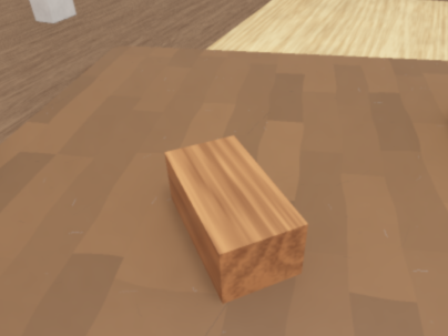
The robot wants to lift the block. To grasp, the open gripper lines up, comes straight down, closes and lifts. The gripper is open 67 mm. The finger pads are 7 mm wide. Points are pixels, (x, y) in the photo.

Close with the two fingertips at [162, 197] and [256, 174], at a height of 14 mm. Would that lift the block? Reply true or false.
true
